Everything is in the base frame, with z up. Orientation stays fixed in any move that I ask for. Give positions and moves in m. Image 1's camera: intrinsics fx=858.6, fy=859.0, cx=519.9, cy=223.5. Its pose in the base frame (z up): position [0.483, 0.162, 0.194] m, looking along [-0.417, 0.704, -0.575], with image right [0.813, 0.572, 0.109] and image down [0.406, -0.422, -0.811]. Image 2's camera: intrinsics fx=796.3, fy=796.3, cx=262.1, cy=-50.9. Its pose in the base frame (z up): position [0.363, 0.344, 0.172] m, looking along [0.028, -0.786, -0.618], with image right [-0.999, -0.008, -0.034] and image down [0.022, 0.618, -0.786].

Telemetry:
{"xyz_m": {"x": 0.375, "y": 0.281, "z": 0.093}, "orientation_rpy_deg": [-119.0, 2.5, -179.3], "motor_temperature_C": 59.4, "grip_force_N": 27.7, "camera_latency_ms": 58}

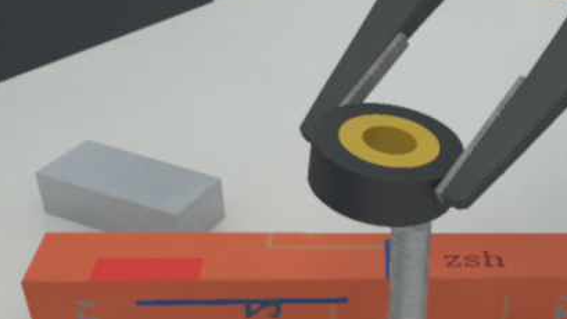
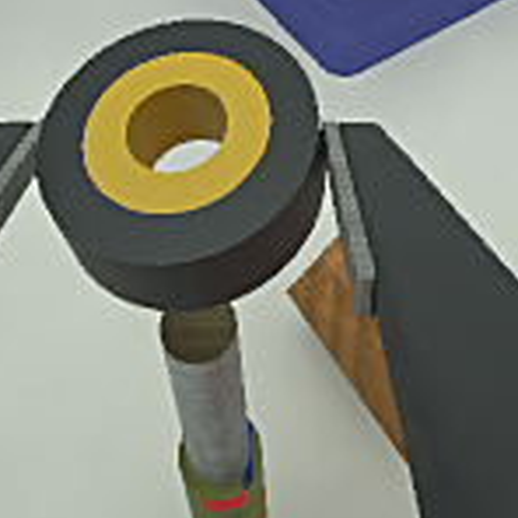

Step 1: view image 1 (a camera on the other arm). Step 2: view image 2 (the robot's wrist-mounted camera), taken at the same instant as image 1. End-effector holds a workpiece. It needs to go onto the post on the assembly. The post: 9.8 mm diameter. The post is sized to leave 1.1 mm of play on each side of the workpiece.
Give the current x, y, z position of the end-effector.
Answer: {"x": 0.375, "y": 0.281, "z": 0.093}
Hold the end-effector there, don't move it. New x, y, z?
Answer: {"x": 0.375, "y": 0.281, "z": 0.093}
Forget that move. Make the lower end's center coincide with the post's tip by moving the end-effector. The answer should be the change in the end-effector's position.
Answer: {"x": 0.000, "y": 0.011, "z": -0.015}
